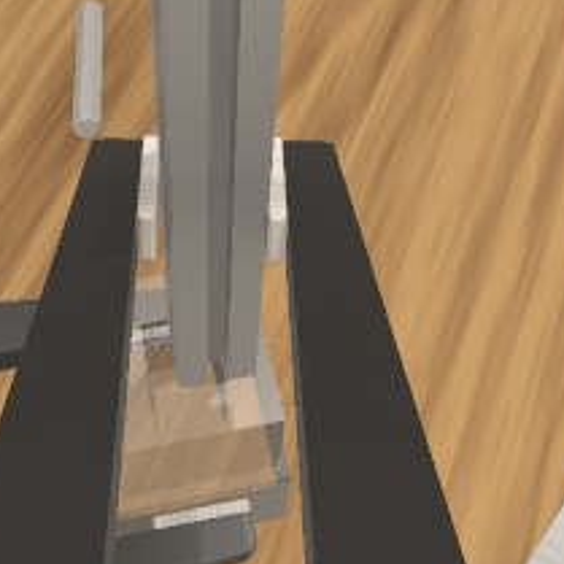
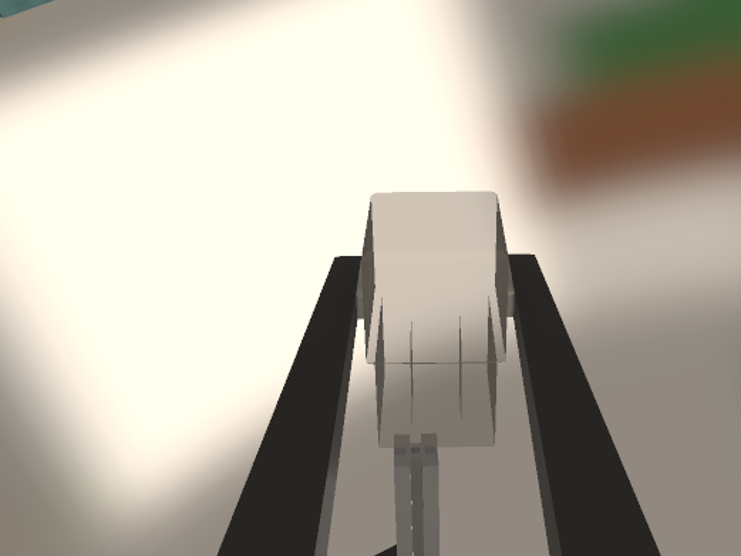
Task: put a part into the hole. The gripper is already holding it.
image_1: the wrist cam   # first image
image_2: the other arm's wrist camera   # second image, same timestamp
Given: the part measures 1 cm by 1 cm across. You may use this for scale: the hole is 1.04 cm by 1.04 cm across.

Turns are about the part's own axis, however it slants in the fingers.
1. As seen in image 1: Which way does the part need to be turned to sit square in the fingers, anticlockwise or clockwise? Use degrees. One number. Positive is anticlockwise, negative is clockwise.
-10

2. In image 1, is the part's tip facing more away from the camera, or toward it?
away

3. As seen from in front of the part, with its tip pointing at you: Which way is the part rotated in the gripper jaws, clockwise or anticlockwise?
clockwise

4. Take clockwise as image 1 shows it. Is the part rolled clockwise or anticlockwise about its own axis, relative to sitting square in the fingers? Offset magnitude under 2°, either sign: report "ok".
anticlockwise

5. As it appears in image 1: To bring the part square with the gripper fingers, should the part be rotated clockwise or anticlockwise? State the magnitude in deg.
clockwise, 10°
